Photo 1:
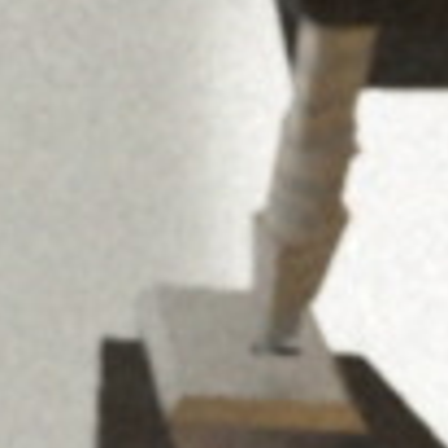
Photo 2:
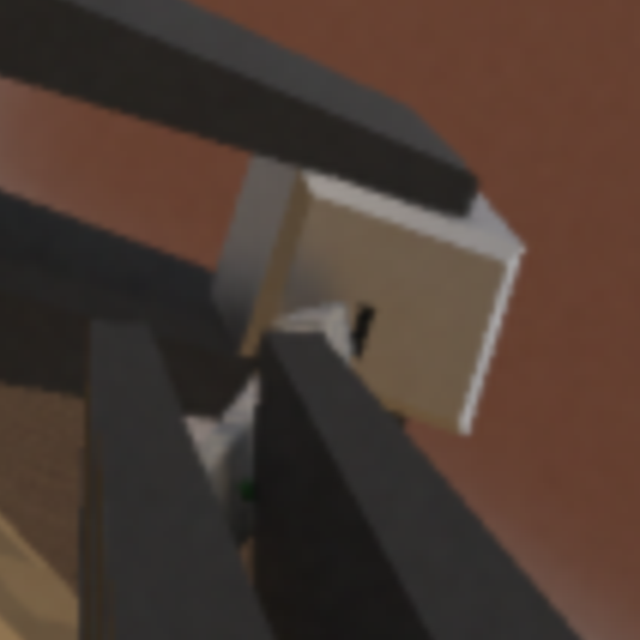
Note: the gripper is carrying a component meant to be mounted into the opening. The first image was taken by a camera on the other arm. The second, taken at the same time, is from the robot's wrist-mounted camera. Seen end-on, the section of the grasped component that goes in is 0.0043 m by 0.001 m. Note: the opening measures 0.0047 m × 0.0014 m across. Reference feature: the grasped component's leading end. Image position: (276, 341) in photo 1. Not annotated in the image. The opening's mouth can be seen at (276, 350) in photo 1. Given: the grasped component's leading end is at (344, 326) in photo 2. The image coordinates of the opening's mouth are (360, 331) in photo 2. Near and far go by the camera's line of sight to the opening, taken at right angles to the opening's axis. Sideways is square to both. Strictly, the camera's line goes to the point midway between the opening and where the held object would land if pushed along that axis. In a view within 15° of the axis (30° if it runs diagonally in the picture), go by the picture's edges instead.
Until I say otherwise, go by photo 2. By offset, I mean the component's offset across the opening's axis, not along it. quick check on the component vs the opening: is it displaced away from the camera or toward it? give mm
toward the camera, 2 mm

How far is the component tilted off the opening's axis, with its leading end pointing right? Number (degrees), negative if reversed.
16

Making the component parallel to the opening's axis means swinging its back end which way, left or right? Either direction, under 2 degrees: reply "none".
Right

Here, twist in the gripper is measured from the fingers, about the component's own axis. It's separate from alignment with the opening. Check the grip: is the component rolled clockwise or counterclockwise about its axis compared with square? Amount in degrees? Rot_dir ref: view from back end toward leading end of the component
Hard to tell from this view: somewhere between 1 degree clockwise and 29 degrees counterclockwise. A closer look or another angle would help.

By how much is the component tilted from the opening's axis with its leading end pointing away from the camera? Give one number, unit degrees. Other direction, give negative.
21

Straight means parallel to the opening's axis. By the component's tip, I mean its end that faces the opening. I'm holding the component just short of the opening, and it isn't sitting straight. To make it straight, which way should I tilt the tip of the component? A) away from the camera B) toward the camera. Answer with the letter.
B

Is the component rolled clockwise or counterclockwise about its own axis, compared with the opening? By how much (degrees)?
Hard to tell from this view: somewhere between 10 degrees counterclockwise and 40 degrees counterclockwise. A closer look or another angle would help.
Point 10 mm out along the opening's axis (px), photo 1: (282, 244)
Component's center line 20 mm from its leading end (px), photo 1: (306, 190)
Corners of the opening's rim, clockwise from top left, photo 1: (250, 345), (299, 347), (302, 355), (253, 352)
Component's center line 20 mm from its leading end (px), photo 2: (301, 385)
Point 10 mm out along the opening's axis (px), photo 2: (391, 381)
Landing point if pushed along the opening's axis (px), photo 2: (338, 316)
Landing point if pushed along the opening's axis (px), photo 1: (275, 363)
